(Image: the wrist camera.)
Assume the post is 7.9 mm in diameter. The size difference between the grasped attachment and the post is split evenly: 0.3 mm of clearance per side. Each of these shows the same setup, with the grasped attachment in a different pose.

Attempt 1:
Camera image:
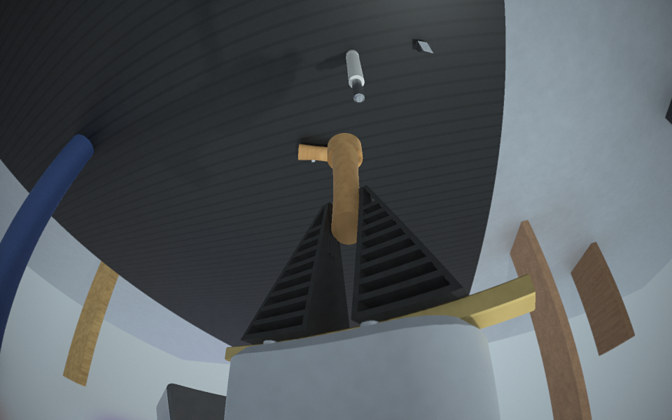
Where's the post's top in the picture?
(359, 99)
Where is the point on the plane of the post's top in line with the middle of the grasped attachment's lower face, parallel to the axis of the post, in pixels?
(342, 99)

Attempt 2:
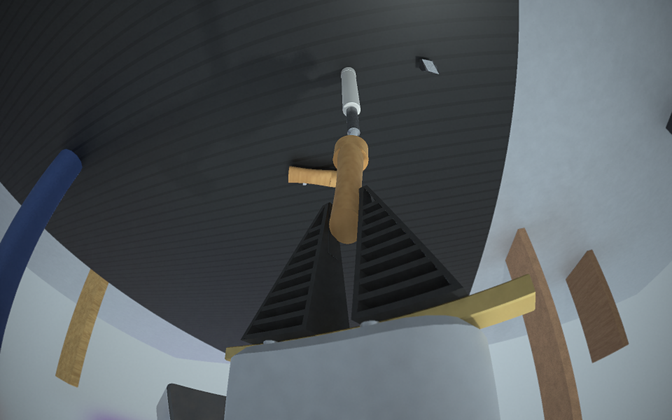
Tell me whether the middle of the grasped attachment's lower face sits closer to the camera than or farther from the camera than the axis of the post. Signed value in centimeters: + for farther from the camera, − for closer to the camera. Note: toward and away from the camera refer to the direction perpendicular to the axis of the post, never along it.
-0.4
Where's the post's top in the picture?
(353, 134)
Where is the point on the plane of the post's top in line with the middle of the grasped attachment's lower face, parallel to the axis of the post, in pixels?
(350, 129)

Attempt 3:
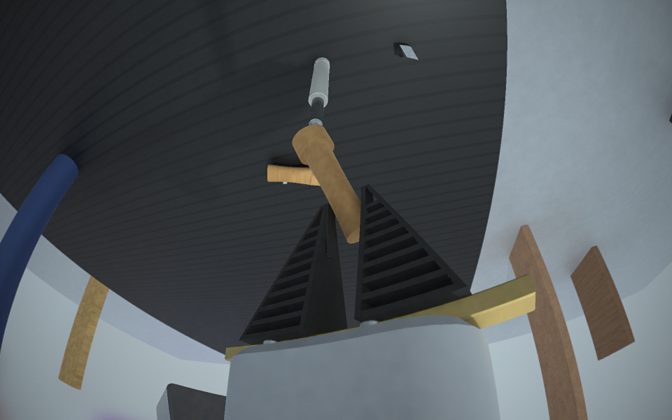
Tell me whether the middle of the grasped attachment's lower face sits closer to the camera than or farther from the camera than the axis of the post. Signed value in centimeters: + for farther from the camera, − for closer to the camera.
-0.3
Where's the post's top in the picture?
(315, 126)
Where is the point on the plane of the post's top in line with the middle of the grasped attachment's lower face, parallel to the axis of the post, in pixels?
(310, 121)
